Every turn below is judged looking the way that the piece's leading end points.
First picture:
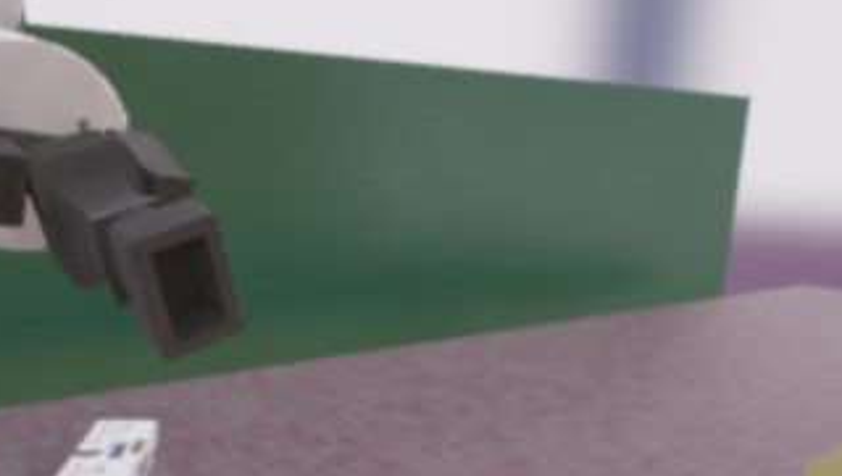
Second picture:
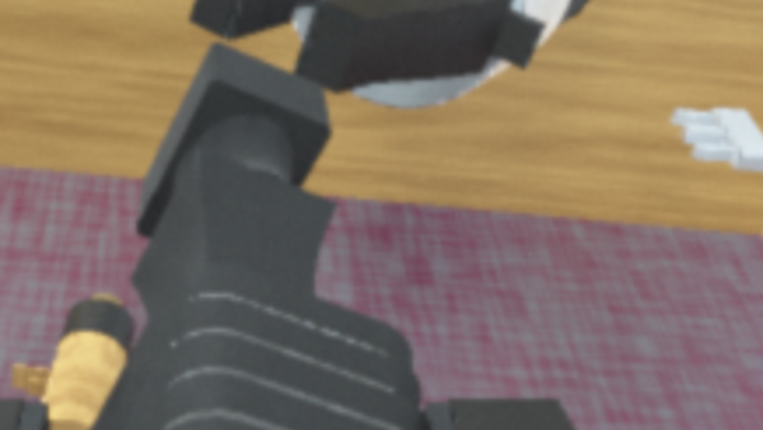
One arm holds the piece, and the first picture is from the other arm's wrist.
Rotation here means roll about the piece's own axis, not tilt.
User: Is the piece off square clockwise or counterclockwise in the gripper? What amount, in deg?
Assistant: 25 degrees clockwise
